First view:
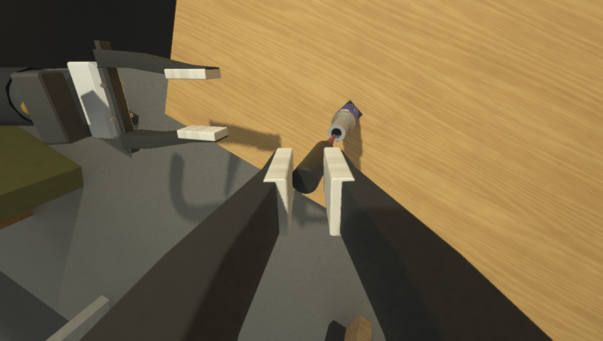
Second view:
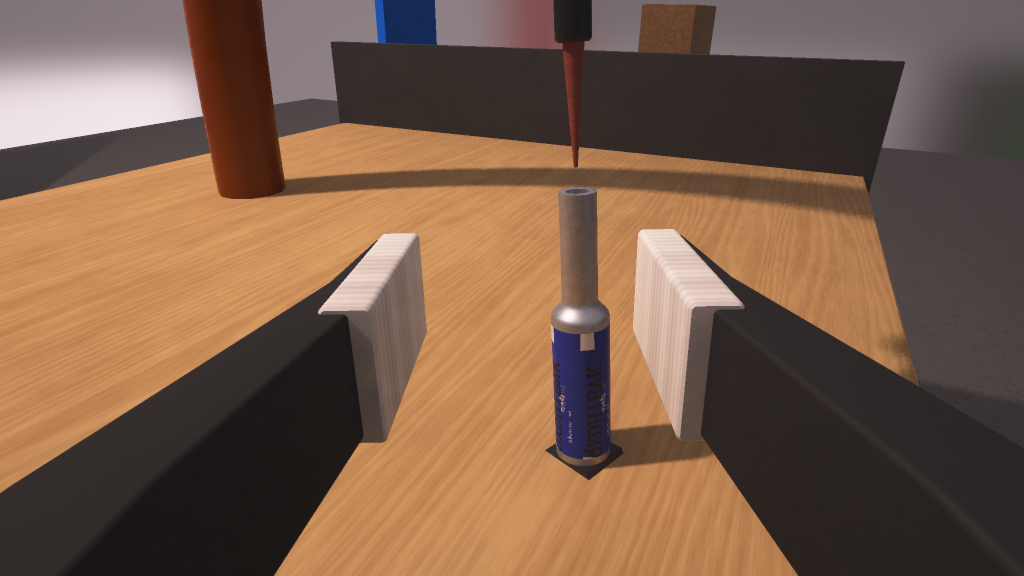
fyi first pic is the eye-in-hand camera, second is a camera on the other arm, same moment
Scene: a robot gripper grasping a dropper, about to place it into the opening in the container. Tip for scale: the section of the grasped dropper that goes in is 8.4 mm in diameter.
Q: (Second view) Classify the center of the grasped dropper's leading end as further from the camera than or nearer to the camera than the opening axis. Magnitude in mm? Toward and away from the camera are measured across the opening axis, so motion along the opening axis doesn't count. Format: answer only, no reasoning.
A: nearer, 0.1 mm

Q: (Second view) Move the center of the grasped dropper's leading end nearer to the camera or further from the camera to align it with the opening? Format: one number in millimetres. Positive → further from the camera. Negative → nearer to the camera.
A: 0.1

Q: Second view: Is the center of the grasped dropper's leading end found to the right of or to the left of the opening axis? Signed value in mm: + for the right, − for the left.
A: -0.5
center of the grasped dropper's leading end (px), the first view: x=334, y=135
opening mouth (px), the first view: x=336, y=133
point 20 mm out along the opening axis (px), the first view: x=333, y=138
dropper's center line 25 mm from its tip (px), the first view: x=329, y=142
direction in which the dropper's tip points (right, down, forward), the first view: [0.27, -0.35, 0.90]
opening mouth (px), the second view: x=577, y=191
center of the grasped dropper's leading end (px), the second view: x=575, y=166
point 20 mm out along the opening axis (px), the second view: x=576, y=141
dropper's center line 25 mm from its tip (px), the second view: x=574, y=102
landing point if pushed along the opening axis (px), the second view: x=576, y=191
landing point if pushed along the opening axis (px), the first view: x=336, y=132

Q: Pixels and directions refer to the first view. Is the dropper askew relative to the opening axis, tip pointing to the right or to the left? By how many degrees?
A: 0°
